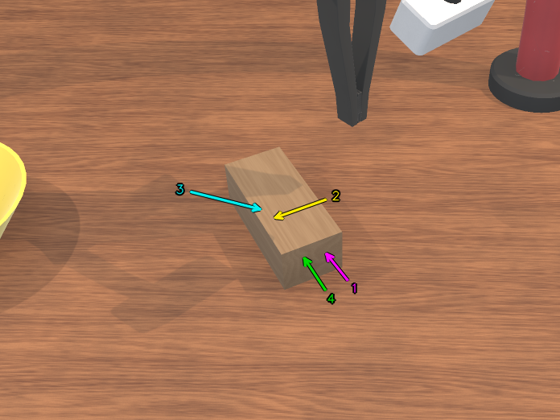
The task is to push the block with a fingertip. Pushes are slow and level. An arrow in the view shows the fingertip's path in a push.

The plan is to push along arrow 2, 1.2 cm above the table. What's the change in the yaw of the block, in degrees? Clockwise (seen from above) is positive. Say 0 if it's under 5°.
-21
